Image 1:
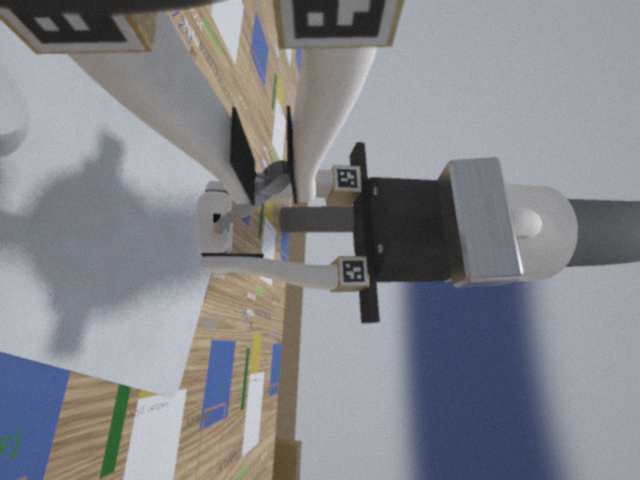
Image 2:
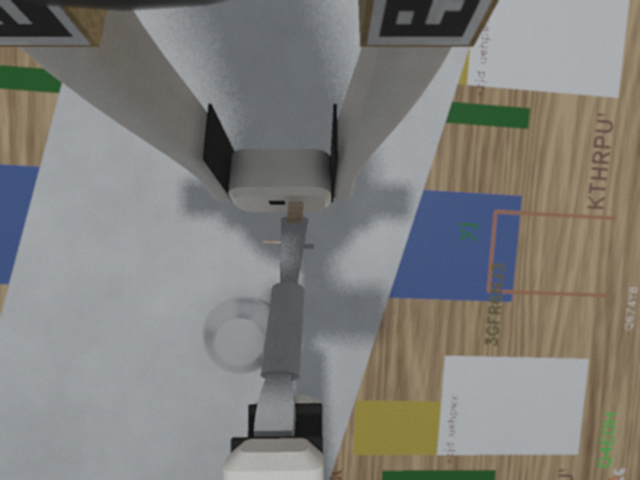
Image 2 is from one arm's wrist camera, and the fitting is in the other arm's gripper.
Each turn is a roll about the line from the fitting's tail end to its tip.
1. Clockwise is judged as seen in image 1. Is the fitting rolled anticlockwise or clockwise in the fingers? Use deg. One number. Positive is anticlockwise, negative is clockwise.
1
